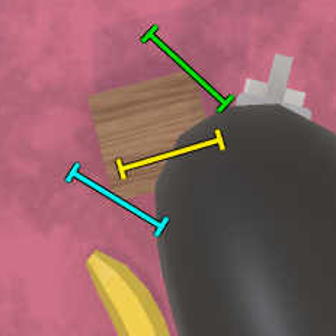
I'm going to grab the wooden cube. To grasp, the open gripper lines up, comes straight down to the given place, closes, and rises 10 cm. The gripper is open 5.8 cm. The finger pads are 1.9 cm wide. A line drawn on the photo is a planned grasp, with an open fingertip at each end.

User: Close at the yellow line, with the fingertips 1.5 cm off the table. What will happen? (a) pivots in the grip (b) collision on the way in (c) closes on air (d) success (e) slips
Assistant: b
